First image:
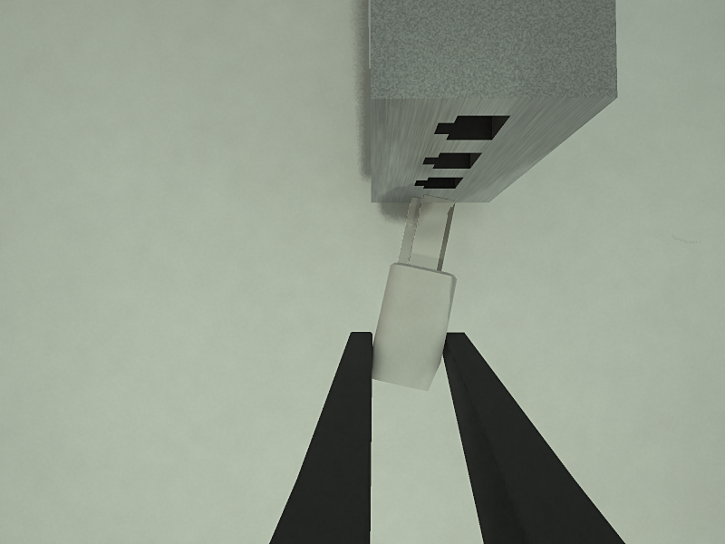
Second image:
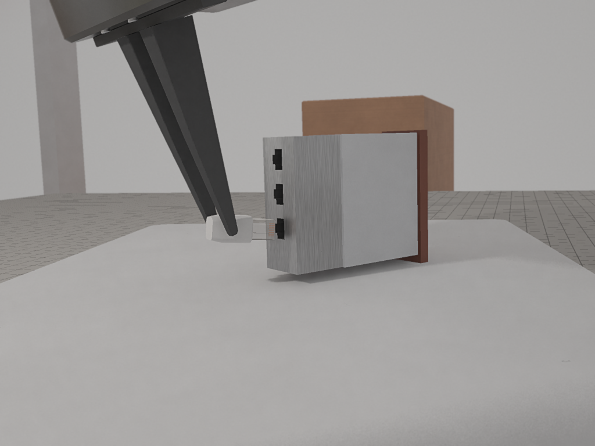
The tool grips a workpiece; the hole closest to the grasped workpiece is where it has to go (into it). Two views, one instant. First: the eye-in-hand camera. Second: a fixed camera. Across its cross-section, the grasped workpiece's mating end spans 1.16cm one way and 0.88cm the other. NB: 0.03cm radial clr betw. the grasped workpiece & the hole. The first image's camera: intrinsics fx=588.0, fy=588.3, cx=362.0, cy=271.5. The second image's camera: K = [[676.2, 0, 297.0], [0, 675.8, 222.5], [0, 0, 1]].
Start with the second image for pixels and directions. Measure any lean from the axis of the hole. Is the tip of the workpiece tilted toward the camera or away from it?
toward

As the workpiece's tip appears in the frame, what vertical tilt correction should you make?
Tip tilted up

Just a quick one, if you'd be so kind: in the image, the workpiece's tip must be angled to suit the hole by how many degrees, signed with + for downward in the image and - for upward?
-7.4°

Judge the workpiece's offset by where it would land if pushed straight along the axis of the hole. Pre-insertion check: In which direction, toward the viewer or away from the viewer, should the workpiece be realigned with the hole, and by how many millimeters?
Toward the viewer, 1.3 mm

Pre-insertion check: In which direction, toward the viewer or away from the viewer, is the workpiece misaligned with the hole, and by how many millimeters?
Away from the viewer, 1.3 mm

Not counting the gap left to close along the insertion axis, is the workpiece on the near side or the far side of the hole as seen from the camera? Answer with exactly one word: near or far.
far
